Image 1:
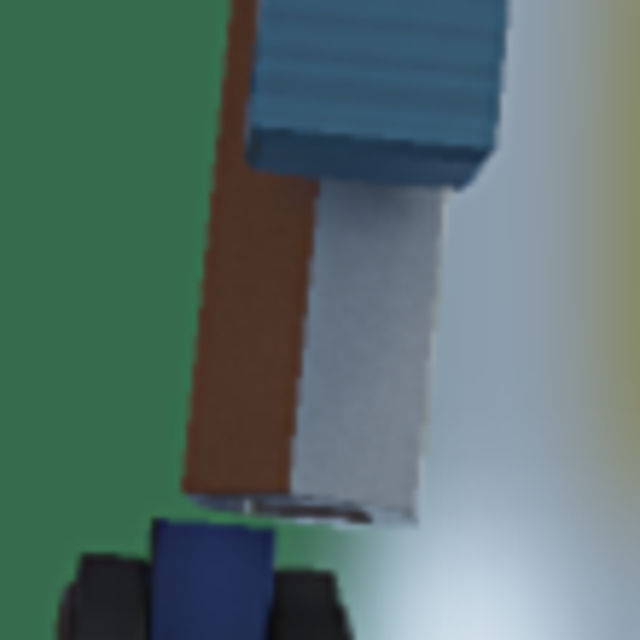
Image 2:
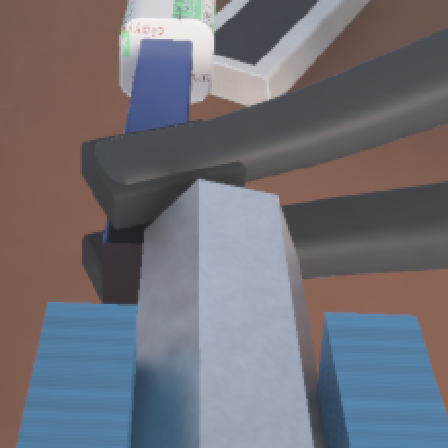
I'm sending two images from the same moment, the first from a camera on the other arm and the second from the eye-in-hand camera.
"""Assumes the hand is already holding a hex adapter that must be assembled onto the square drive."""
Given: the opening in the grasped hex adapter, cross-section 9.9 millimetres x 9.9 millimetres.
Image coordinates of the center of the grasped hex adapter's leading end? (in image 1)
(302, 511)

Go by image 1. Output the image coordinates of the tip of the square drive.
(211, 529)

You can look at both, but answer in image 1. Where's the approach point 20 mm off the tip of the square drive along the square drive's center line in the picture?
(229, 277)

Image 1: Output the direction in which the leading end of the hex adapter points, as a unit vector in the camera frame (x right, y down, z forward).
[-0.11, 0.99, -0.08]

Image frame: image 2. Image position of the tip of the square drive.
(139, 276)

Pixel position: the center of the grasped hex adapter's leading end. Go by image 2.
(222, 243)

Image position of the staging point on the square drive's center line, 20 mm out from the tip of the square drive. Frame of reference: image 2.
(124, 399)

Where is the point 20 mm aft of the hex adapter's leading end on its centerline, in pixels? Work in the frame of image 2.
(226, 359)

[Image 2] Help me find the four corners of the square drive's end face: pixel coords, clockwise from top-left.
(101, 242), (179, 246), (177, 308), (101, 304)

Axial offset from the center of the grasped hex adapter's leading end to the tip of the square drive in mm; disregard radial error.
1 mm

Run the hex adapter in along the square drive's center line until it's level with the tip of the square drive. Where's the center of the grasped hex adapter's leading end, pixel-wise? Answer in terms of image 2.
(222, 240)

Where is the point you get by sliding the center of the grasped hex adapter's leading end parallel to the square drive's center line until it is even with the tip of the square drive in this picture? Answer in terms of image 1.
(301, 520)

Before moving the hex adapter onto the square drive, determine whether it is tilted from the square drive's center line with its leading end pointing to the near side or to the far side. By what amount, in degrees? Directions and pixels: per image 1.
far side, 1.4°

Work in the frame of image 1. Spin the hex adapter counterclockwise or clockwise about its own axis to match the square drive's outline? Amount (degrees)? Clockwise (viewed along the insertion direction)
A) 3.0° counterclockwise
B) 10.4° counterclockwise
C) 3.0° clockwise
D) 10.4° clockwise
B

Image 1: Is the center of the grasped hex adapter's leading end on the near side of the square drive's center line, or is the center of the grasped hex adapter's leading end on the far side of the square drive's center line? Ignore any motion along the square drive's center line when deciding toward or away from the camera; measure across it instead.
near side

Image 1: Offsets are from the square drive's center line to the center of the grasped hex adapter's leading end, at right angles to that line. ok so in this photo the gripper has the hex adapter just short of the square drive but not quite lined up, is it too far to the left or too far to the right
too far to the right
